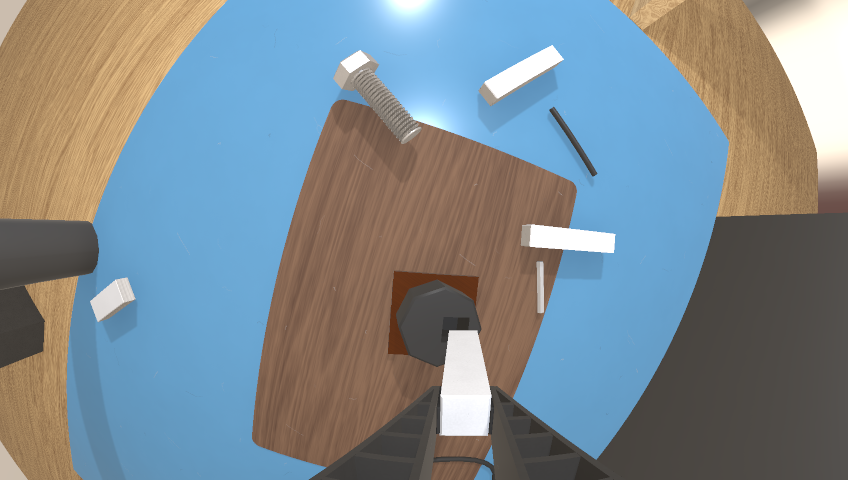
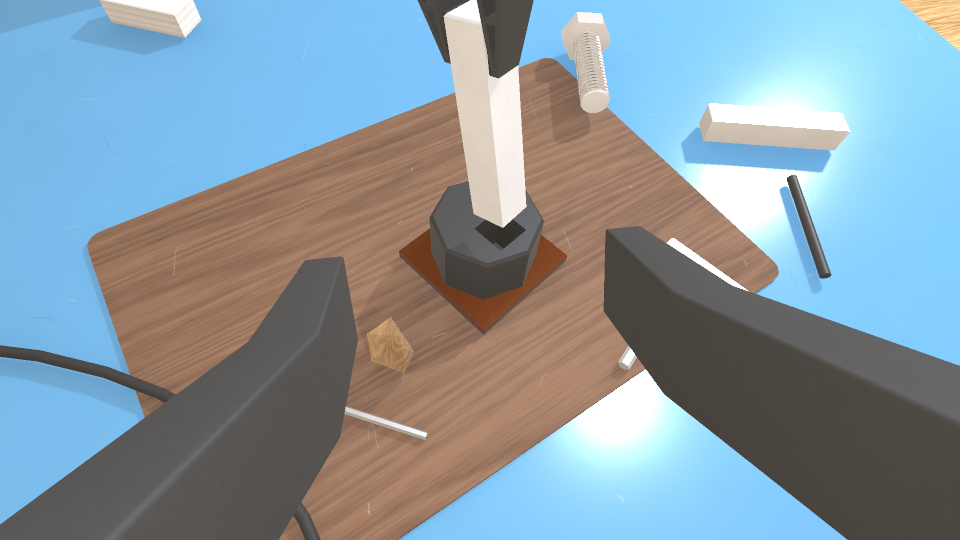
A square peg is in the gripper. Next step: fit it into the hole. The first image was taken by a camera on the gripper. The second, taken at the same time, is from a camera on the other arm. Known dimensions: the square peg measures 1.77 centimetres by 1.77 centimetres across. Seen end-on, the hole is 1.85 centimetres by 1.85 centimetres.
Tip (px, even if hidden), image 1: (462, 343)
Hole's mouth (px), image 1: (455, 330)
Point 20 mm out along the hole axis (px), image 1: (462, 339)
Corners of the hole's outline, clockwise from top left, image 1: (443, 316), (469, 317), (466, 342), (440, 342)
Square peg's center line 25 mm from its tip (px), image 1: (463, 356)
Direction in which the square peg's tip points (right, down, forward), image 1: [0.11, 0.04, 0.99]
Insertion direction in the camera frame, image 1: [-0.14, -0.02, 0.99]
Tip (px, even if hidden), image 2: (500, 211)
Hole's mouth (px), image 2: (500, 229)
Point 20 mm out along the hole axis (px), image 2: (503, 204)
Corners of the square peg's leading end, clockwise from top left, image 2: (476, 214), (497, 196), (524, 208), (502, 227)
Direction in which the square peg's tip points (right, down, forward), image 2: [0.10, 0.69, 0.72]
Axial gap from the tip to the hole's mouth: 18.0 mm
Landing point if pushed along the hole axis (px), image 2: (497, 233)
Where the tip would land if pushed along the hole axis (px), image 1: (456, 334)

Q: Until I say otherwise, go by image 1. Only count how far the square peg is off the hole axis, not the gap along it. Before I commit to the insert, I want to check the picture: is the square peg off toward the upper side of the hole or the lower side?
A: It's off toward the lower side in the picture.

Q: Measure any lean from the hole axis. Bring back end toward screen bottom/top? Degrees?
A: Toward screen bottom, 3°

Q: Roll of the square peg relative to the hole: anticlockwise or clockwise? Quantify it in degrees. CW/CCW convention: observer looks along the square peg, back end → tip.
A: 5° anticlockwise

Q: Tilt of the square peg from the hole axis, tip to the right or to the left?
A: Right

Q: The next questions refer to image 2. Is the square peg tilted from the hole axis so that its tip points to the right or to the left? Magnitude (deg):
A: 10° right

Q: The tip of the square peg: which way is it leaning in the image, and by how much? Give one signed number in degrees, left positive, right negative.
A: -10°
